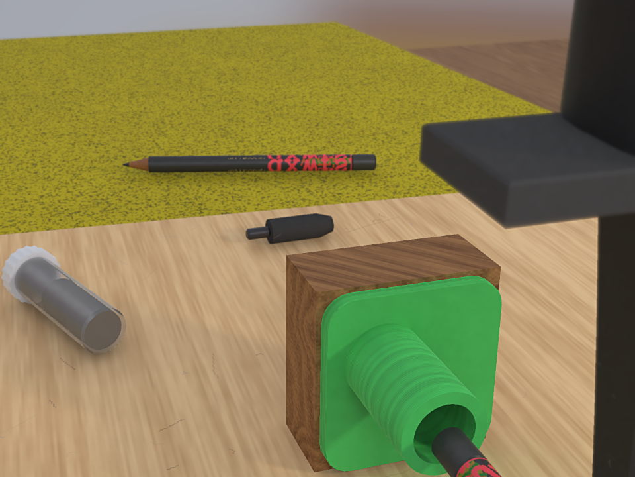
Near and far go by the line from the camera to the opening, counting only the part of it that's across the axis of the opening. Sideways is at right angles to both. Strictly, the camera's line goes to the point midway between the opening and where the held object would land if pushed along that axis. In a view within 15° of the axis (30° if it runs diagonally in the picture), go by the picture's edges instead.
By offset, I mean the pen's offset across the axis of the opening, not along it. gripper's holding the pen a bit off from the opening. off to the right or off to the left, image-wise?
to the left
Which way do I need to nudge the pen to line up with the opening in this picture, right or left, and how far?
Right, 0.7 mm
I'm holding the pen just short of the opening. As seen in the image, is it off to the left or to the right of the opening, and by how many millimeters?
To the left, 0.7 mm
